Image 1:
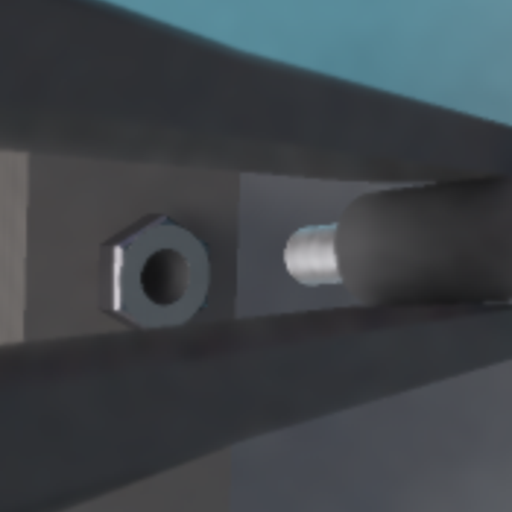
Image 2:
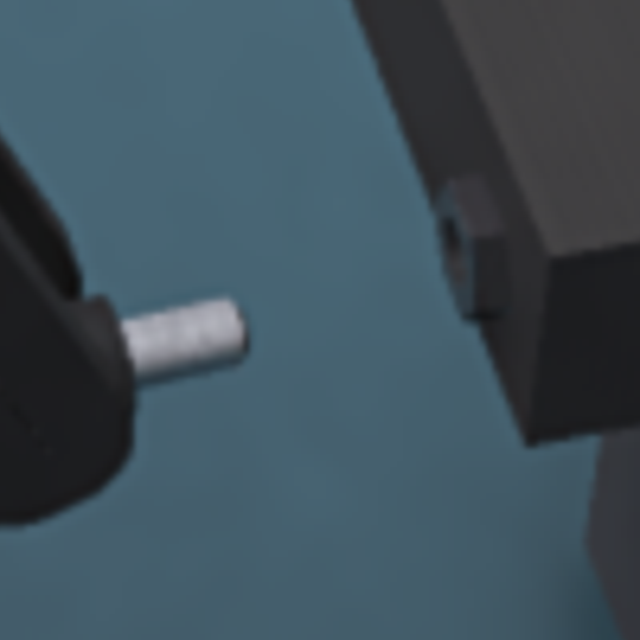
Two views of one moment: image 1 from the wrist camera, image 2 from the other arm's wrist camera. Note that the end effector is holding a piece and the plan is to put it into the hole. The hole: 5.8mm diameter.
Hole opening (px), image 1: (165, 276)
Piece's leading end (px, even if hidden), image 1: (304, 256)
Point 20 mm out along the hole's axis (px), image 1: (301, 289)
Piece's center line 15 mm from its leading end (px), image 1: (411, 246)
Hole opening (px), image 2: (455, 252)
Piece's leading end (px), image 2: (241, 329)
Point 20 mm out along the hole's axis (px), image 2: (221, 294)
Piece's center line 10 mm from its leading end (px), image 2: (125, 357)
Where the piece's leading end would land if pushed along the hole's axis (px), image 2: (465, 288)
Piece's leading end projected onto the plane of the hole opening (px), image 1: (174, 246)
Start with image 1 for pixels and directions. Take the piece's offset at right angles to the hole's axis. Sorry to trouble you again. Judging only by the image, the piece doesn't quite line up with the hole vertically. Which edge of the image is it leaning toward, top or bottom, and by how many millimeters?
Top, 3 mm
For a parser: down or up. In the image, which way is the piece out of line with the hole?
up
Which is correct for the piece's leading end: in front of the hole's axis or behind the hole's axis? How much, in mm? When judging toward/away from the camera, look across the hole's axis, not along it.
1 mm behind
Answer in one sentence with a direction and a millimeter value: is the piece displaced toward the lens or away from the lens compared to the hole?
It is displaced 1 mm away from the lens.
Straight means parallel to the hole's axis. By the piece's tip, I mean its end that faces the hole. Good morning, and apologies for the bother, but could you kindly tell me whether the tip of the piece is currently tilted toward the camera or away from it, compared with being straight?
Away
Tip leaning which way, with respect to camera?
Away from the camera.
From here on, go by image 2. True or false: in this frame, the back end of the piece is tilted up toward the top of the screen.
False
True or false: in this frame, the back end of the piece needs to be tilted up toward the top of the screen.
True
